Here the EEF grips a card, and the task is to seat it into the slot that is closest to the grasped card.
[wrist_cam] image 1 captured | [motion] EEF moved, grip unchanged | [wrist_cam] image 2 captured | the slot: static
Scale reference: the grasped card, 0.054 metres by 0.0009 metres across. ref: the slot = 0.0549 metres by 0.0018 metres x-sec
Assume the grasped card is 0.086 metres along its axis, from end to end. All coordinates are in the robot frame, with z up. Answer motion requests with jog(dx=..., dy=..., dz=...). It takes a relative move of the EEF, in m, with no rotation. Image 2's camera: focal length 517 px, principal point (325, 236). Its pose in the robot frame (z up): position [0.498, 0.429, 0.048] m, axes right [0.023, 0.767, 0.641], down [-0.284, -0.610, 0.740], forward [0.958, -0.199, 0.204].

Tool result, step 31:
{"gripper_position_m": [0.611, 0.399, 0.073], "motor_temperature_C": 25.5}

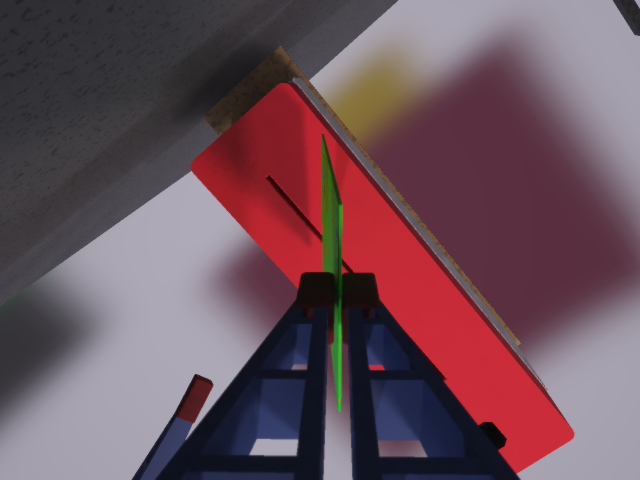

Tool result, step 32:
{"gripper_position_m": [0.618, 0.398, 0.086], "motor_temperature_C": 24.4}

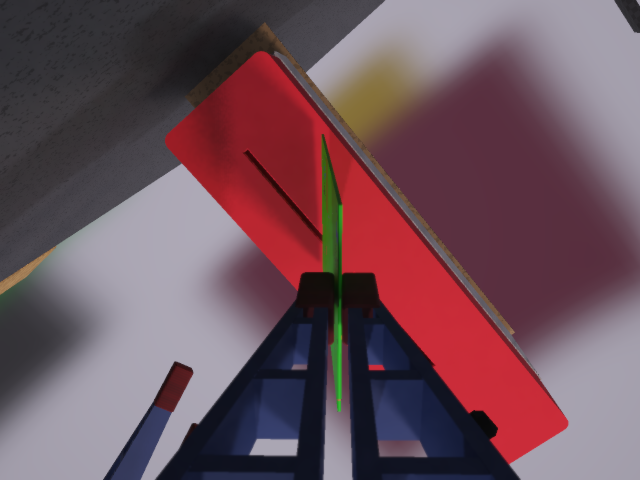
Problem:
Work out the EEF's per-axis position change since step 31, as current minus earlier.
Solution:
[0.007, -0.001, 0.013]
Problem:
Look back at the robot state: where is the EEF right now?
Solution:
[0.618, 0.398, 0.086]
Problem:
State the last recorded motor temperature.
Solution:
24.4 C
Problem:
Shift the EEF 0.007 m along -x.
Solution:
jog(dx=-0.007, dy=0.000, dz=0.000)
